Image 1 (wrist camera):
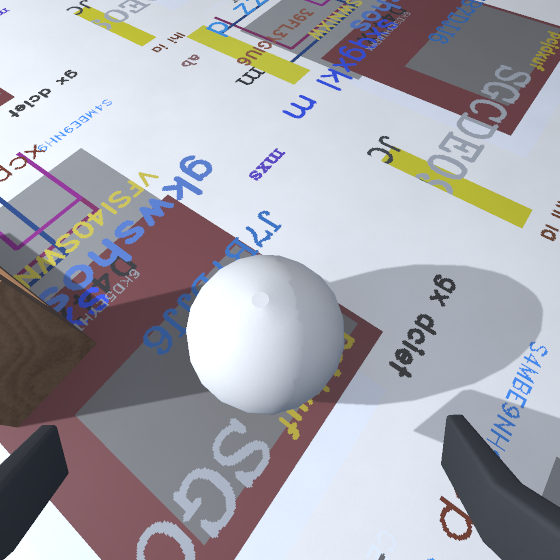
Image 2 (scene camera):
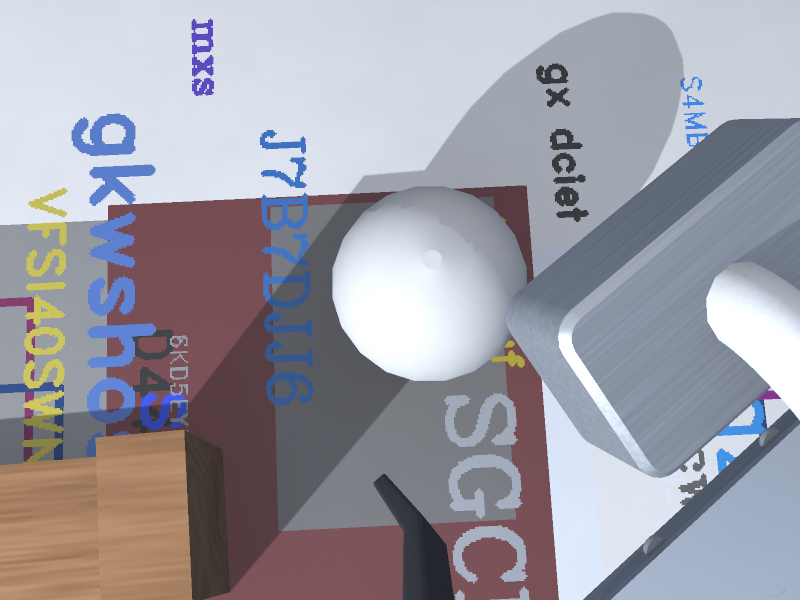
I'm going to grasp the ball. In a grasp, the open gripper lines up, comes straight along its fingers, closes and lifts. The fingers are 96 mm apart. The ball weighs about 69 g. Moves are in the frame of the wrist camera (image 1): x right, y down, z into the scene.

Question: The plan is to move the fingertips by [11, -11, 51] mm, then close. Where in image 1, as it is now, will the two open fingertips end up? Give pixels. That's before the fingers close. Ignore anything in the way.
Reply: [167, 361] and [412, 354]

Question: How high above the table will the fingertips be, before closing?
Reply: 25 mm

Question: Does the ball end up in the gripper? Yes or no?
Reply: Yes
